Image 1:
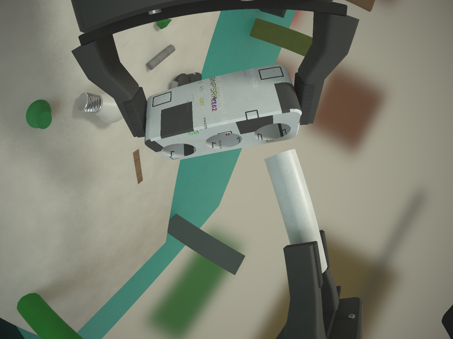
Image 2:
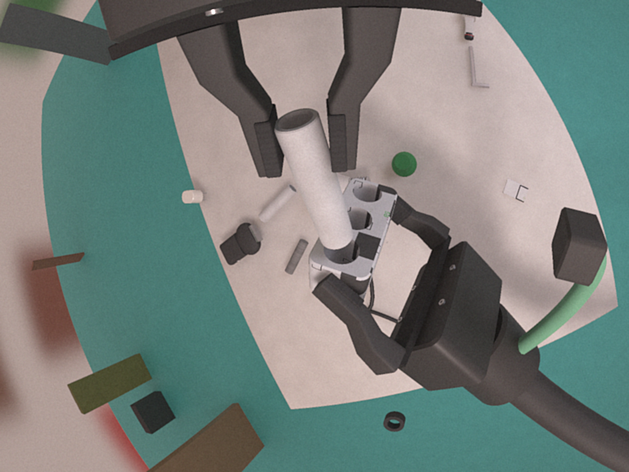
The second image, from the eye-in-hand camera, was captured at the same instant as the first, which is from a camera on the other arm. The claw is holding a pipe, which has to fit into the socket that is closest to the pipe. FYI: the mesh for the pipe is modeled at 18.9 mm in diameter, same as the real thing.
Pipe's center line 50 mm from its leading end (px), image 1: (303, 234)
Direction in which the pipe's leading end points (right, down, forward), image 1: [-0.30, -0.95, 0.08]
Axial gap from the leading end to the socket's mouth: 0.0130 m
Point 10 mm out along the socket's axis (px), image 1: (275, 148)
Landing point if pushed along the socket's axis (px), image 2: (335, 249)
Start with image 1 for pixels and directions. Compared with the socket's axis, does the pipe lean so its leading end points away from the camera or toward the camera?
Toward
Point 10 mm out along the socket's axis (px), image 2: (342, 238)
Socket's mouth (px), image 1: (272, 132)
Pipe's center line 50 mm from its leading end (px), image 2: (312, 167)
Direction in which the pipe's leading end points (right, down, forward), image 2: [0.26, 0.61, 0.75]
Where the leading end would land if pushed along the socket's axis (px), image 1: (275, 134)
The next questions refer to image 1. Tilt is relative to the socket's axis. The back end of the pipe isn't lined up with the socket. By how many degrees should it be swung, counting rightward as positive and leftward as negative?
-7.4°
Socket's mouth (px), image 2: (341, 249)
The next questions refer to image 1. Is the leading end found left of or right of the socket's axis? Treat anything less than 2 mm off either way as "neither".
neither
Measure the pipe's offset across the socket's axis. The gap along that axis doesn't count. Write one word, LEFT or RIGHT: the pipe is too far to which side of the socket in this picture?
RIGHT
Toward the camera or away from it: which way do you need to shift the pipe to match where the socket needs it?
Toward
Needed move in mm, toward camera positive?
3.6 mm
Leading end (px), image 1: (279, 154)
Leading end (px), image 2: (336, 235)
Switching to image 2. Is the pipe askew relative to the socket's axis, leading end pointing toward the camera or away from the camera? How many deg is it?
Away, 4.9°
